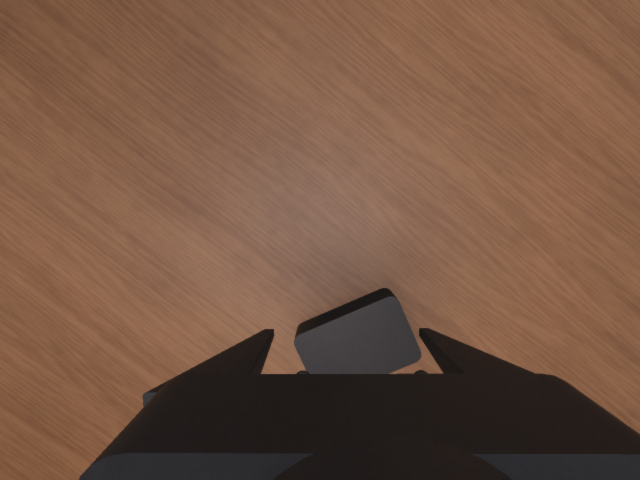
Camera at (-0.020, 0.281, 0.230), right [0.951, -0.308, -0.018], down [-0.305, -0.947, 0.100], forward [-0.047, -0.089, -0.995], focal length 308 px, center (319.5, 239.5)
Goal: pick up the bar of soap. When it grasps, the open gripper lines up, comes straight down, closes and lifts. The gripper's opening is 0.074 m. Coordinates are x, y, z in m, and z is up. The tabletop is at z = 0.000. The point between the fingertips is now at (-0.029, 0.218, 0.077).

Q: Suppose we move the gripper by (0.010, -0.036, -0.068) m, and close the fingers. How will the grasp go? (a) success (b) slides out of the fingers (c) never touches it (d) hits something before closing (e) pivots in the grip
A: d

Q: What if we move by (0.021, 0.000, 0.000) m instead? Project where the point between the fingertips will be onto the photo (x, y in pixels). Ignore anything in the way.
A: (385, 320)

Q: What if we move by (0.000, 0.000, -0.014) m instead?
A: (344, 321)

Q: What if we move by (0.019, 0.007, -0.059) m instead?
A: (363, 281)

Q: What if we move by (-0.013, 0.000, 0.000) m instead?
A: (321, 339)
